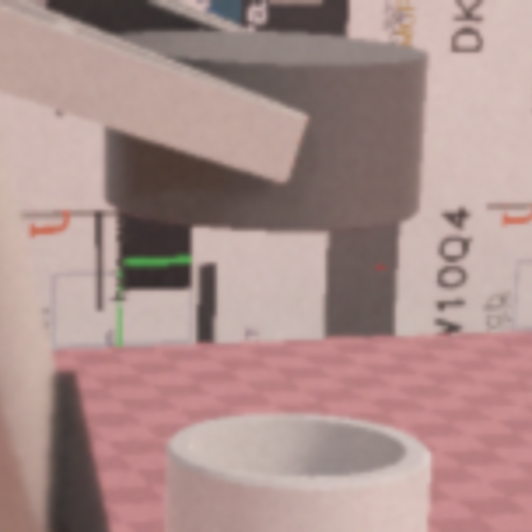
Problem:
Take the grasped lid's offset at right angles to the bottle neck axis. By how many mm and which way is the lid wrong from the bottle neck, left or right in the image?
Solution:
6.0 mm left
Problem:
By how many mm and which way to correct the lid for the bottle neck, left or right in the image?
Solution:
6.0 mm right
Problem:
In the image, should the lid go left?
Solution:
No
